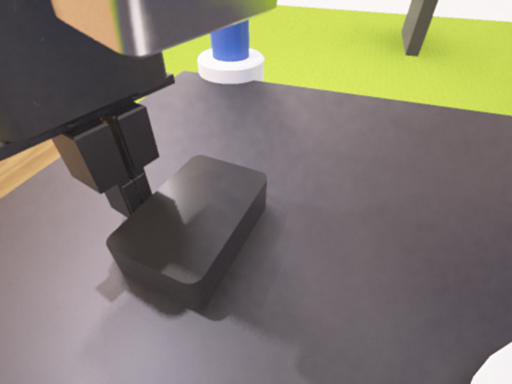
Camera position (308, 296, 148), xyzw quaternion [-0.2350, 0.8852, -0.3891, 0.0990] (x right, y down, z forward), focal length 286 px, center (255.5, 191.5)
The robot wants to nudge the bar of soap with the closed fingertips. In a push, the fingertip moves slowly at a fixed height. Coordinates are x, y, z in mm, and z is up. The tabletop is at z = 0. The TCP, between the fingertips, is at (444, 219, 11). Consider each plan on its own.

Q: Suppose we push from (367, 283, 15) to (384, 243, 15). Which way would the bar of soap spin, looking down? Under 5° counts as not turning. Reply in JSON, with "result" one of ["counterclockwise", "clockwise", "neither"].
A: {"result": "neither"}

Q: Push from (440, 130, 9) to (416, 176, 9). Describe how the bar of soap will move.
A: It slides along with almost no turn.

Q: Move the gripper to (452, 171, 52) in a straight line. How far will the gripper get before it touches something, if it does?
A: All the way
